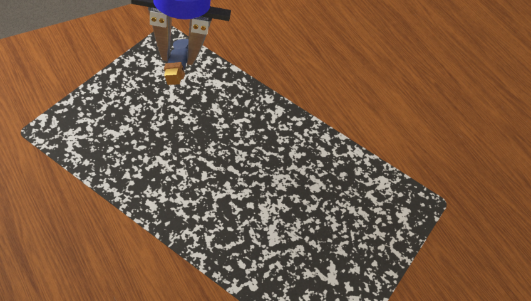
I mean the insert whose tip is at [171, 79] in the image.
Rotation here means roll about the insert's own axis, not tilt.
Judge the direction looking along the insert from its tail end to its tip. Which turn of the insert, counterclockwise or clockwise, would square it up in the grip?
Counterclockwise
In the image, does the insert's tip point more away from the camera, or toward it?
Toward
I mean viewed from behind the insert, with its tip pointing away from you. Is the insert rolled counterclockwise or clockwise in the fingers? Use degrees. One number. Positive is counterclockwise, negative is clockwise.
-18
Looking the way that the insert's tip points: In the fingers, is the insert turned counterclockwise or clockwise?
Clockwise
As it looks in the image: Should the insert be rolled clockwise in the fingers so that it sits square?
Yes
